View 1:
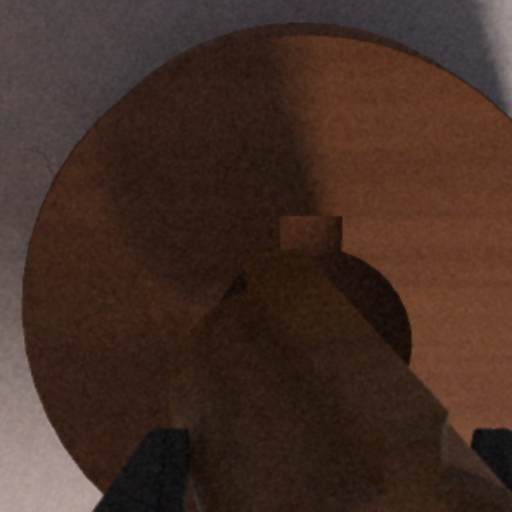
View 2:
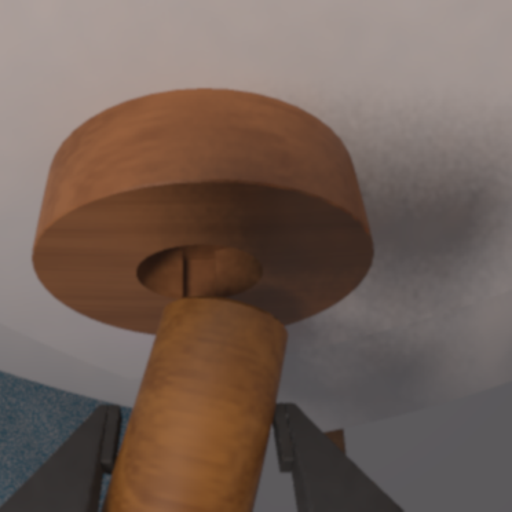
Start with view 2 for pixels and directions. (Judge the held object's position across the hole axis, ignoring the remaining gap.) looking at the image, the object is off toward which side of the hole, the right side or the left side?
the right side

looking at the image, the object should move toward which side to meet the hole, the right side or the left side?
the left side

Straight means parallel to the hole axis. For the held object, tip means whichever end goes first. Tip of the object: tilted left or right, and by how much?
Right by 14°

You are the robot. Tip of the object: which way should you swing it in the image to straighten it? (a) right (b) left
b

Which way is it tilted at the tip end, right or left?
right
